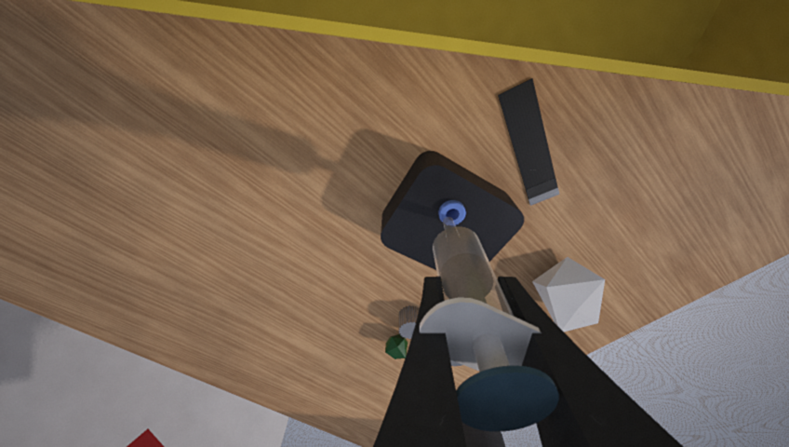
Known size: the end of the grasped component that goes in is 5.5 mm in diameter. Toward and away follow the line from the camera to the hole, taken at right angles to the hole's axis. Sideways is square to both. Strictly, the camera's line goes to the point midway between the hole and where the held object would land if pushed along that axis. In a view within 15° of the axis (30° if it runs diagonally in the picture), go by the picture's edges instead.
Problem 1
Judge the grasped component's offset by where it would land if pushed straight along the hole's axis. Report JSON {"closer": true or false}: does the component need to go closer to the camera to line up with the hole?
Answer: {"closer": true}
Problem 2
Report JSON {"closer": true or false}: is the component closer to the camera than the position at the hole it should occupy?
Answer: {"closer": false}
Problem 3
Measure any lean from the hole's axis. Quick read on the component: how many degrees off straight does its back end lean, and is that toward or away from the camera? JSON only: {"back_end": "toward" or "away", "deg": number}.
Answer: {"back_end": "toward", "deg": 2}
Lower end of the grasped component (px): (447, 221)
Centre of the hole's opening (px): (452, 214)
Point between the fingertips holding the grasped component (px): (468, 281)
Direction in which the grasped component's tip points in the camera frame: [0.00, -0.48, 0.88]
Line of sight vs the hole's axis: 32°
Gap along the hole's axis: 0.1 cm
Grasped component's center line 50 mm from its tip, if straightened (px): (474, 307)
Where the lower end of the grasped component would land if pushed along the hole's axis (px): (447, 220)
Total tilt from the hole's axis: 2°
